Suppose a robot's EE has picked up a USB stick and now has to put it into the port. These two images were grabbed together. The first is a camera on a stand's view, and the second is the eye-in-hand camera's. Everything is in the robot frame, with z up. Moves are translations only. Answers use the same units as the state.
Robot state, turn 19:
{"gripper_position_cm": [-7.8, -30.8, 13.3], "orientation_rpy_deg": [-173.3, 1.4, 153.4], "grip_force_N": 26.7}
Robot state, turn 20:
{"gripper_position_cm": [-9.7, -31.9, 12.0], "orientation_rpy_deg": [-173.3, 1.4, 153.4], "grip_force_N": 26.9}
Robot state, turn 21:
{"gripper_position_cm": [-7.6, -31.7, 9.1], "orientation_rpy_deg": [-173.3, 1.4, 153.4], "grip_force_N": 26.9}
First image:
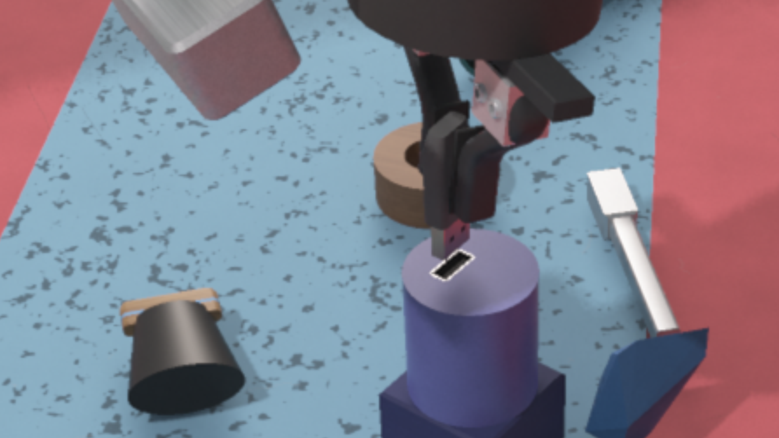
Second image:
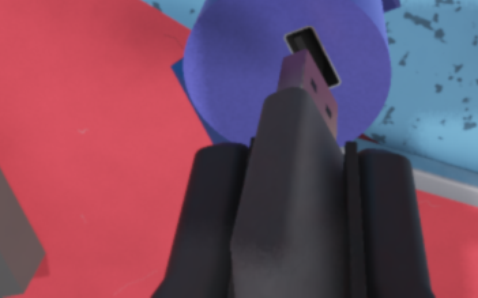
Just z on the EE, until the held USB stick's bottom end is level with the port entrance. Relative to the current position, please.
[0.0, 0.0, -0.6]
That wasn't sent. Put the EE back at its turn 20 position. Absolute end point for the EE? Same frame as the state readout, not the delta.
[-9.7, -31.9, 12.0]
